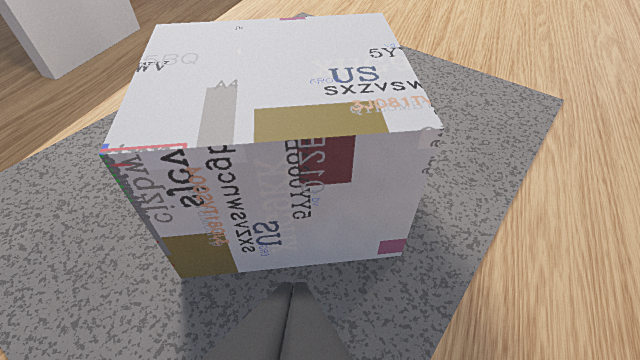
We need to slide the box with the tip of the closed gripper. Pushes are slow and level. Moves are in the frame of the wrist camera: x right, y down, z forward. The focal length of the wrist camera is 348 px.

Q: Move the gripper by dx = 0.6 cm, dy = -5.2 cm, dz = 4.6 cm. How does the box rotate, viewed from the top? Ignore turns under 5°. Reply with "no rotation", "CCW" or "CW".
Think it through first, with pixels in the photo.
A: The push goes from (293, 299) to (312, 164).
In the photo, it goes mostly up.
The center of mass is at (282, 143).
The push's line passes right of the center of mass.
Pushing up, right of the center of mass, turns it counterclockwise.
Answer: CCW

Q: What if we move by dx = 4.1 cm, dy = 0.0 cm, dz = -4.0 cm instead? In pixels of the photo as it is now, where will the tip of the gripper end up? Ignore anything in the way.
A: (440, 352)

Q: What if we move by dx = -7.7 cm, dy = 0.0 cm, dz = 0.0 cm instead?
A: (86, 299)

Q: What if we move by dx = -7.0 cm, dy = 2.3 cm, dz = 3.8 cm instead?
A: (154, 319)

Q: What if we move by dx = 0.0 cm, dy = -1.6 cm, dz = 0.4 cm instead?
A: (294, 254)
